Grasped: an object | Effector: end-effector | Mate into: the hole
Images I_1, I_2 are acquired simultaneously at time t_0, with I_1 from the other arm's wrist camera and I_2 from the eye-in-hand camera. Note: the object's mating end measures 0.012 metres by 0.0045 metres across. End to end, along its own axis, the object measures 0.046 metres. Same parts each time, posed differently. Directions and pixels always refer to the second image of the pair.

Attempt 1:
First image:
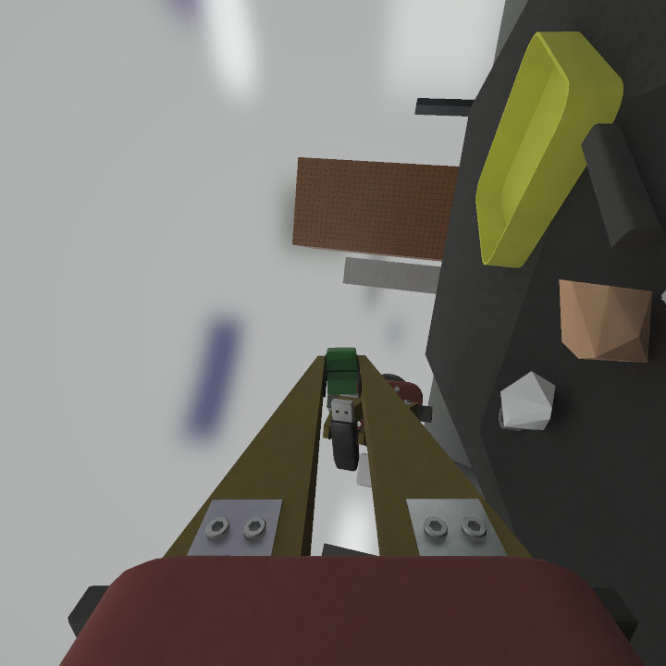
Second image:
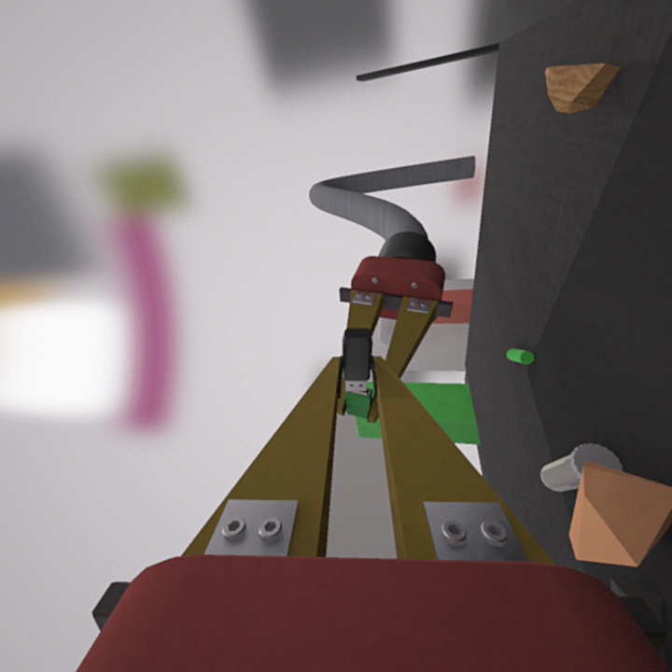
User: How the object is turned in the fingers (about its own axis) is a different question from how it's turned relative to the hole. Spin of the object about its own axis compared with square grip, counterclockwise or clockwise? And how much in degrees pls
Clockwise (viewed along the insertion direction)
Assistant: 0°
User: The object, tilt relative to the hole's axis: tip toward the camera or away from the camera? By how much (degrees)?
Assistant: away, 4°
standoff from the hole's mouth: 9 mm

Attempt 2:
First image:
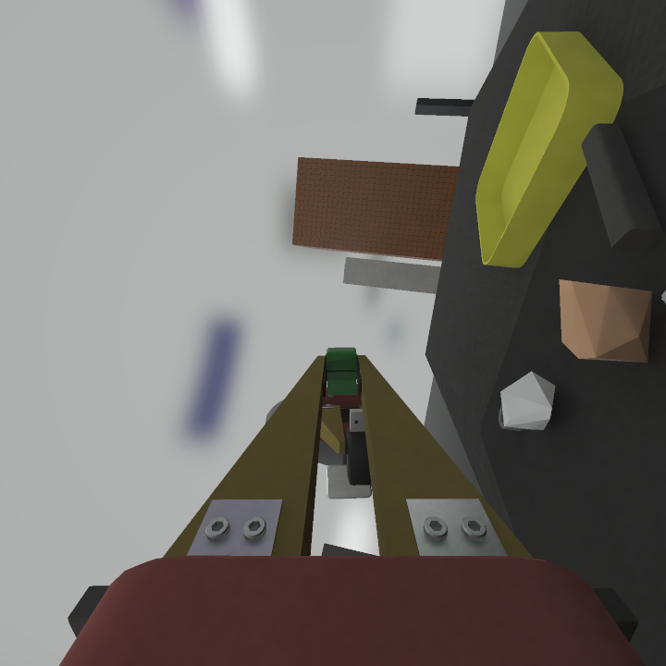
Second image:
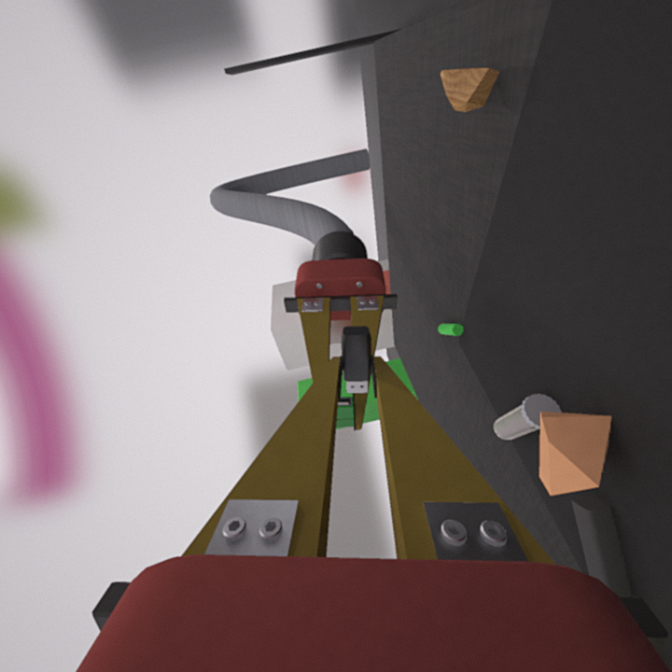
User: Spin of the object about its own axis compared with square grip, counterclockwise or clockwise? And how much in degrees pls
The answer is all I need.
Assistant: 0°
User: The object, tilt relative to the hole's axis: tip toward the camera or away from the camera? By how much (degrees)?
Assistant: toward, 2°
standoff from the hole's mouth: 12 mm

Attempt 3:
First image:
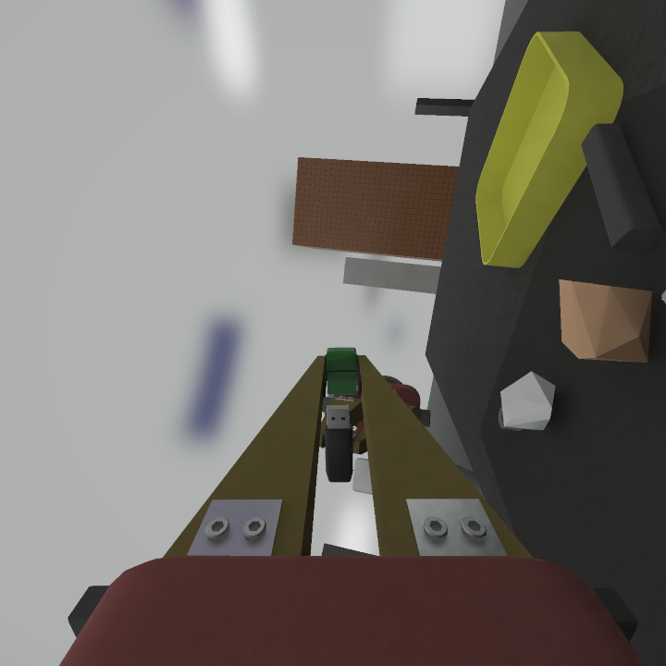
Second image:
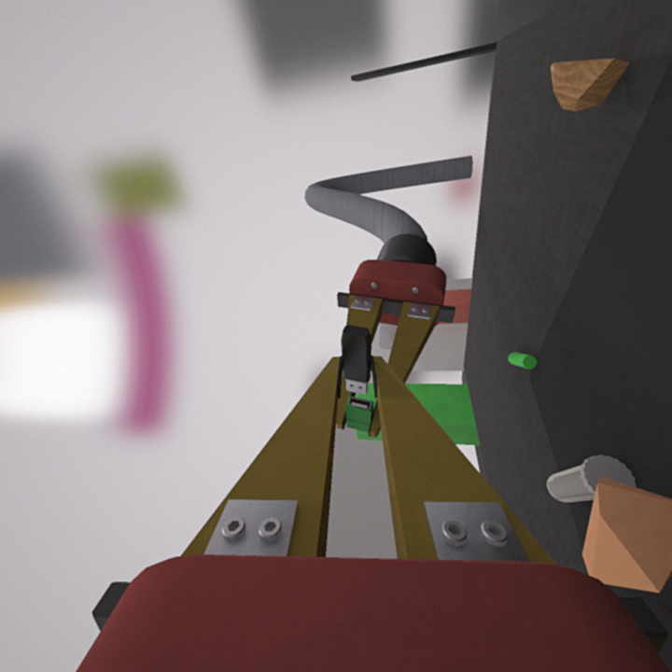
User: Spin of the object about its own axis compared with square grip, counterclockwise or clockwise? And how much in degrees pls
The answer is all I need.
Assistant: clockwise, 17°
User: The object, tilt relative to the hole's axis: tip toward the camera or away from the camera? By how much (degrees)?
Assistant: 0°
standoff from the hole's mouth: 7 mm
